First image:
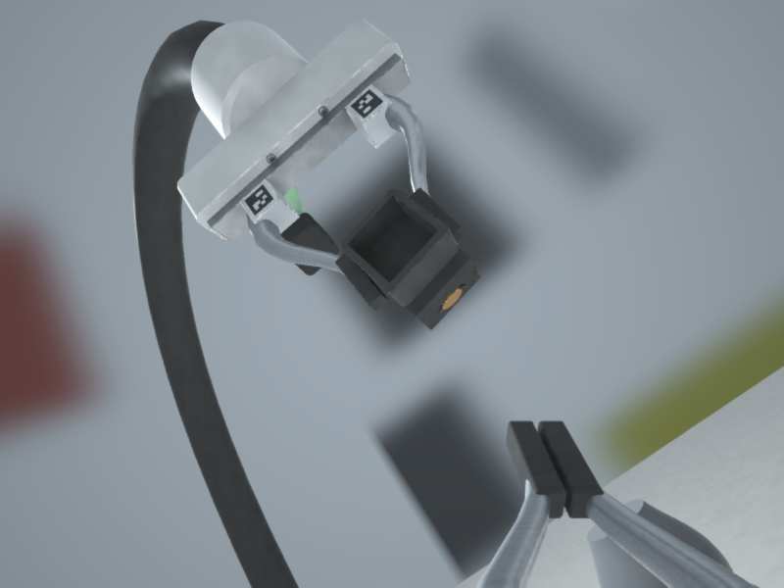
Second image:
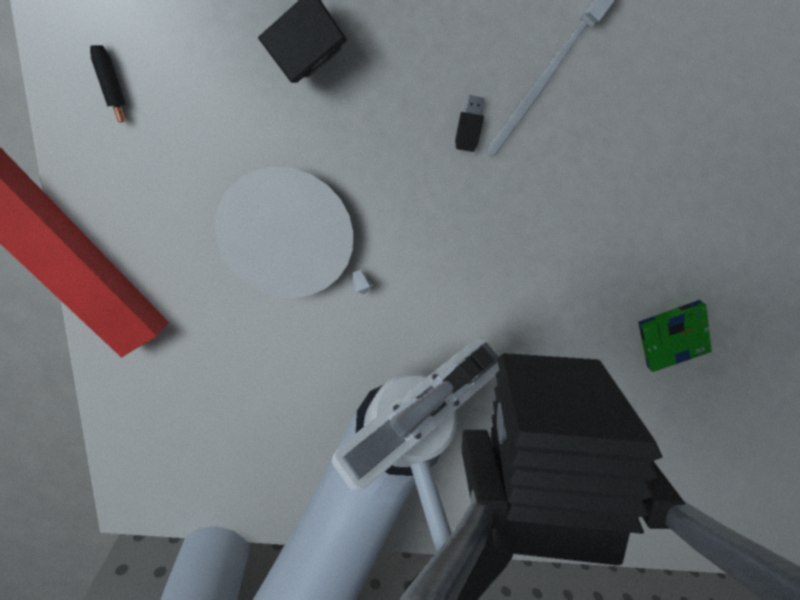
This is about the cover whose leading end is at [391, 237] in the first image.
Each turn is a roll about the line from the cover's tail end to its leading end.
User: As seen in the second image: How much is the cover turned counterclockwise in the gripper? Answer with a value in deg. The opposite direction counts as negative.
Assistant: -7
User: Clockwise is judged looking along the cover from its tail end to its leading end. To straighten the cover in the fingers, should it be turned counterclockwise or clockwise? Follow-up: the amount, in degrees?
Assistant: 7° counterclockwise
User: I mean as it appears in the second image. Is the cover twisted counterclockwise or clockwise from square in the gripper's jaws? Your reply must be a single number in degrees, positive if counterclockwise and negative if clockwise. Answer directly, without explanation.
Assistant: -7
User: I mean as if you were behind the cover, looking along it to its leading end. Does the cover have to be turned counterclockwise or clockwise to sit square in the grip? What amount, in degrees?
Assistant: 7° counterclockwise
